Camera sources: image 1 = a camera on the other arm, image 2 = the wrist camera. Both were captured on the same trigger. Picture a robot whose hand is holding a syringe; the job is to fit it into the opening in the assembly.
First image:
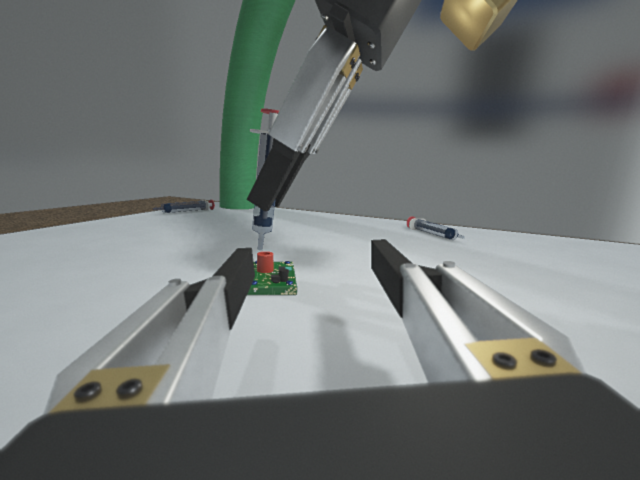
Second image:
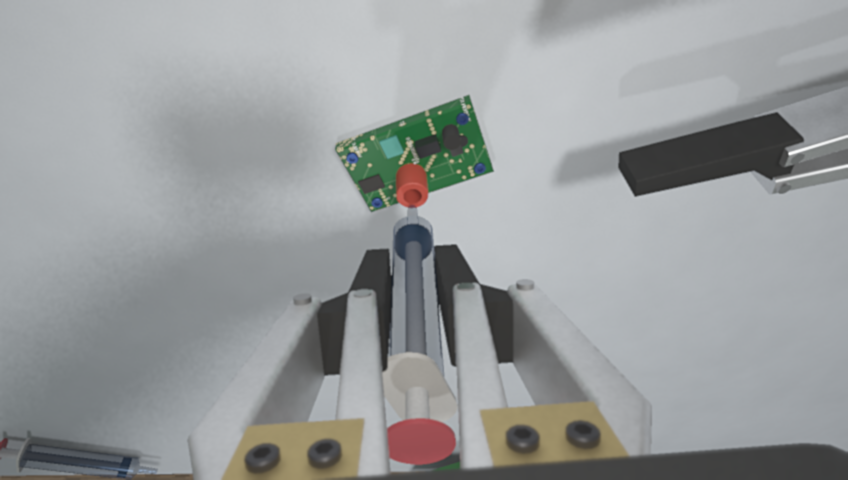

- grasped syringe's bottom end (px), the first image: [260, 249]
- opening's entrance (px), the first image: [265, 253]
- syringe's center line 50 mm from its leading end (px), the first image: [266, 187]
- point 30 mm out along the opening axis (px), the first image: [265, 216]
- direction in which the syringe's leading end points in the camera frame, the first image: [-0.14, 0.97, 0.22]
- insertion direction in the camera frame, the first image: [-0.05, 0.97, 0.23]
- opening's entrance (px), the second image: [412, 196]
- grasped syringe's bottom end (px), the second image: [412, 208]
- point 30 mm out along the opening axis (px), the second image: [416, 245]
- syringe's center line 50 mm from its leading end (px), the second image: [414, 290]
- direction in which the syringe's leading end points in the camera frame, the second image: [-0.03, -0.61, 0.79]
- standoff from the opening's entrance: 2.5 mm
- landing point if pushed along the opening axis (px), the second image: [412, 205]
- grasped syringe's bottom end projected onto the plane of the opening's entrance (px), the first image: [260, 252]

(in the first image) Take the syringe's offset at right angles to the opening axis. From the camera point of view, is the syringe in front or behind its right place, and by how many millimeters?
Behind, 2.0 mm

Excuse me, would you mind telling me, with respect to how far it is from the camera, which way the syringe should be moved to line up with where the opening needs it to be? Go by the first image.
Nearer the camera

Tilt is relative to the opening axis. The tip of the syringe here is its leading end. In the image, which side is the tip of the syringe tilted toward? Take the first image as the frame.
Left

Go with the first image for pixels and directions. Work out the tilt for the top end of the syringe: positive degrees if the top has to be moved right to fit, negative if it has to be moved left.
-5°
